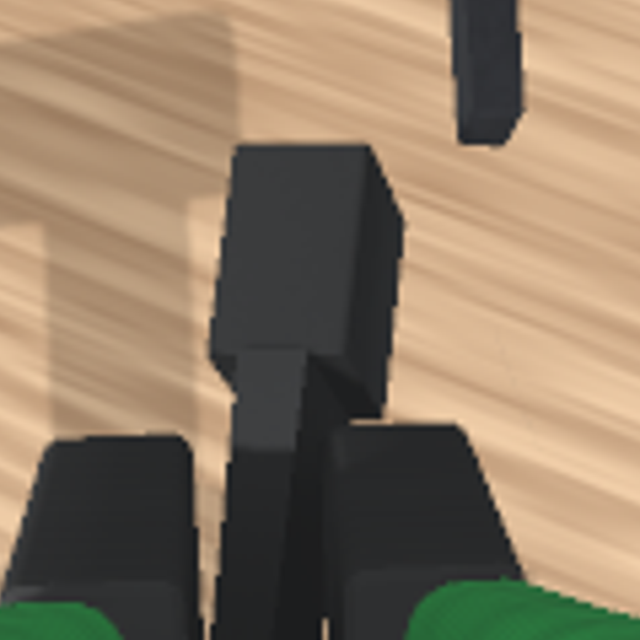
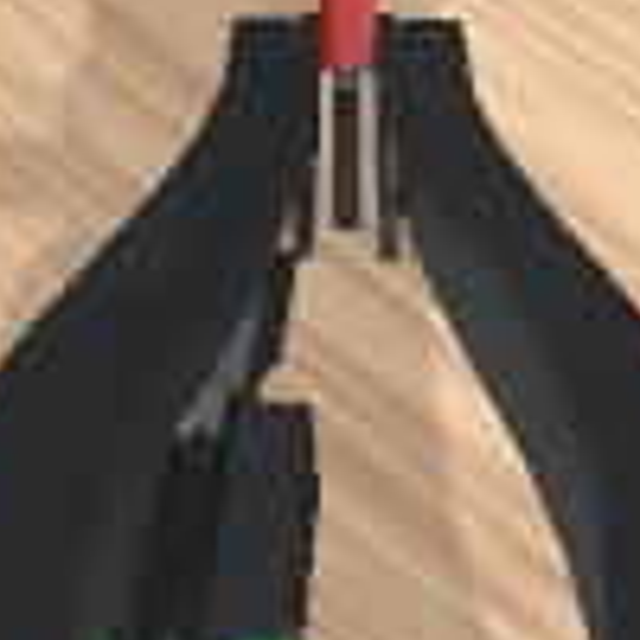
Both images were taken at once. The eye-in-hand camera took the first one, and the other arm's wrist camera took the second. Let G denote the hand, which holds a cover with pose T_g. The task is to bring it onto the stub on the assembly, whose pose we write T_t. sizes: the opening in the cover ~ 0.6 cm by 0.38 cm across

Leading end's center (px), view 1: [322, 182]
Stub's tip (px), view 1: [491, 132]
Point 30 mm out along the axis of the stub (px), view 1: [523, 599]
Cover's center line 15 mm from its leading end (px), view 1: [295, 409]
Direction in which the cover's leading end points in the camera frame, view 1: [0.10, -0.96, 0.27]
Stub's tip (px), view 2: [346, 222]
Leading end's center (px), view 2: [252, 254]
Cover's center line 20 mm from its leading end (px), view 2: [222, 415]
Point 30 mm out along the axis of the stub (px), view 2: [344, 456]
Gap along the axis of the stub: 3.6 mm
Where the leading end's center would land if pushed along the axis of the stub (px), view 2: [252, 225]
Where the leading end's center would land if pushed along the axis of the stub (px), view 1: [319, 126]
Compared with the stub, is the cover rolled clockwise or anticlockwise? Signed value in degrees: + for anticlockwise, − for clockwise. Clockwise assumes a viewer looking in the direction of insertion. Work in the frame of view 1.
20.4
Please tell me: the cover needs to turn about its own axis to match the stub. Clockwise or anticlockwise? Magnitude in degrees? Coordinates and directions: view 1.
20.4° clockwise
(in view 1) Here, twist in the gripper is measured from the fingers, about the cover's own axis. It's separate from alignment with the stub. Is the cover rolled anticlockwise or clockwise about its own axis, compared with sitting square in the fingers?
Anticlockwise
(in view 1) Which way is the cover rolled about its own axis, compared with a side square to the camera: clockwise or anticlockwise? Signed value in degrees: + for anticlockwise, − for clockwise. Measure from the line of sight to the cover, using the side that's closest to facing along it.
16.8
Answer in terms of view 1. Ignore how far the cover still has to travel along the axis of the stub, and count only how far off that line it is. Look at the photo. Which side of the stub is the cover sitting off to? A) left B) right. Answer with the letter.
A
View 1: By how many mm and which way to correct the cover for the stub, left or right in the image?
10.7 mm right
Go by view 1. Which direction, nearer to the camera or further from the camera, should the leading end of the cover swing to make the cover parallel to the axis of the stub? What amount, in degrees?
6.6° nearer
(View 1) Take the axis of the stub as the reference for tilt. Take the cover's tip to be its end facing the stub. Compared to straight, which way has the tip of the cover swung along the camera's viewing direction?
Away from the camera
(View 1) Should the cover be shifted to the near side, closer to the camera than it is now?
No
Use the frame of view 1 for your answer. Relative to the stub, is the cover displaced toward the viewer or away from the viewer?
Toward the viewer
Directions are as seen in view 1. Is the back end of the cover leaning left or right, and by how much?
Left, 8.9°
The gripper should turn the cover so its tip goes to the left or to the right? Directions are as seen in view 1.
So the tip goes to the left.
